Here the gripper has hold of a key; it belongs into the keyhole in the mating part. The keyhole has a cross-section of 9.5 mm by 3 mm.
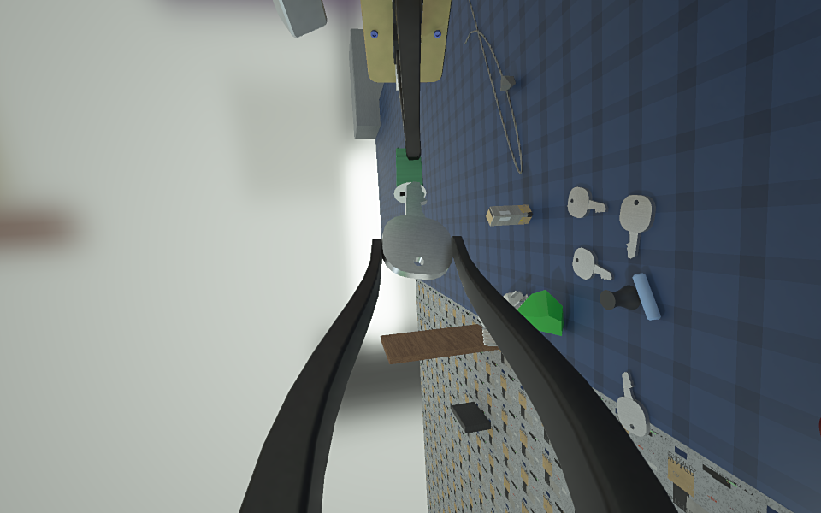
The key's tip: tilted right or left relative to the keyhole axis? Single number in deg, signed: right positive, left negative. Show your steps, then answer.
Tip at [416, 183]
30 mm back along its center line: [417, 239]
If it were straight, that would be at [419, 241]
The difference has a component of 2.5 px left
At about 2.6 px/mm, that's 2.5 / 2.6 = 1.0 mm
Its rear end leans asin(1.0 / 30) = 2° that way, so its tip points right
=> 2

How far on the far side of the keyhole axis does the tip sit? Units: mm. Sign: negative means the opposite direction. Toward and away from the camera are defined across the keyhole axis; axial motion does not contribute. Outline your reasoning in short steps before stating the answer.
Tip at [416, 183], keyhole at [410, 193]
Gap along the axis ≈ 3.7 mm
Pushed straight in, it lands at [415, 177]
Its miss has a component of 15.6 px toward the camera
Scale that way ≈ 1.54 px/mm
Offset = 15.6 / 1.54 = 10.1 mm
=> -10.1

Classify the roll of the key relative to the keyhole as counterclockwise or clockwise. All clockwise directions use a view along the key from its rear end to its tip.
Clockwise

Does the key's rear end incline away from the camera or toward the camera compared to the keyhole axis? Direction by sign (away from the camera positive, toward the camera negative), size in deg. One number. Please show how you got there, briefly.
Tip at [416, 183]
30 mm back along its center line: [417, 239]
If it were straight, that would be at [419, 241]
The difference has a component of 2.5 px toward the camera
At about 1.45 px/mm, that's 2.5 / 1.45 = 1.7 mm
Its rear end leans asin(1.7 / 30) = 3° that way, so its tip points away from the camera
=> -3

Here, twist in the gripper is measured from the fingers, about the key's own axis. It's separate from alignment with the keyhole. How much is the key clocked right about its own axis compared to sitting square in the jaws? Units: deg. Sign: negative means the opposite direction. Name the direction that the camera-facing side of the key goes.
11
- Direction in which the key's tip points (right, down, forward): [0.00, -0.82, 0.57]
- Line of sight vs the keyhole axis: 48°
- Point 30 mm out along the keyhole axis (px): [412, 248]
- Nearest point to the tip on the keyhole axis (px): [410, 199]
